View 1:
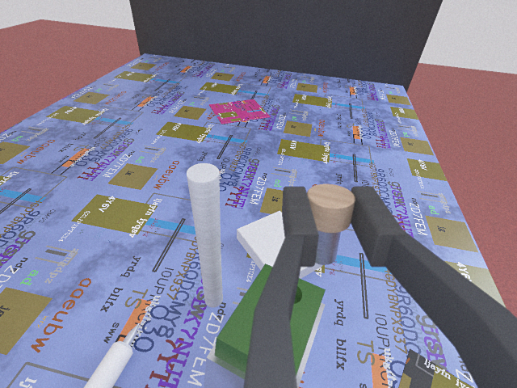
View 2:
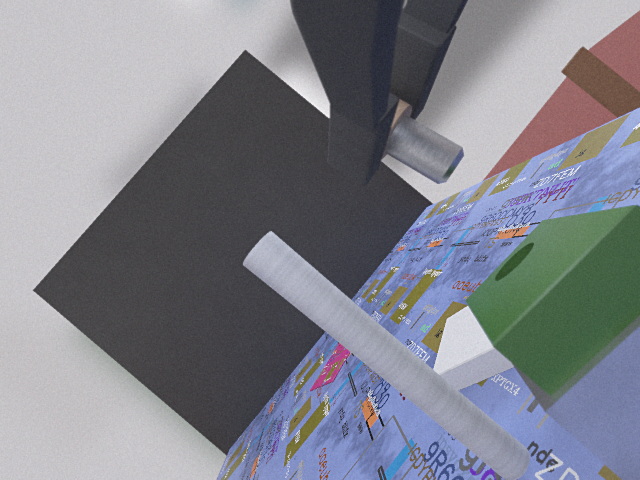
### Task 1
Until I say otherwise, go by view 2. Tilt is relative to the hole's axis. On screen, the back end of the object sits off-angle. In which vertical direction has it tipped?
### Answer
Down

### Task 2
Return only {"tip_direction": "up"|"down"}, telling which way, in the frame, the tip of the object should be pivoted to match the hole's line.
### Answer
{"tip_direction": "down"}

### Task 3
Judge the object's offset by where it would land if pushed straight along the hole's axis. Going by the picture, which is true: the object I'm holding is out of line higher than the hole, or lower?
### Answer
higher

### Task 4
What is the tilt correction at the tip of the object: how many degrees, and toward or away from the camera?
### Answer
4° toward the camera

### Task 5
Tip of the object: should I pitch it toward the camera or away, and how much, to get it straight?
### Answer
Toward, 4°
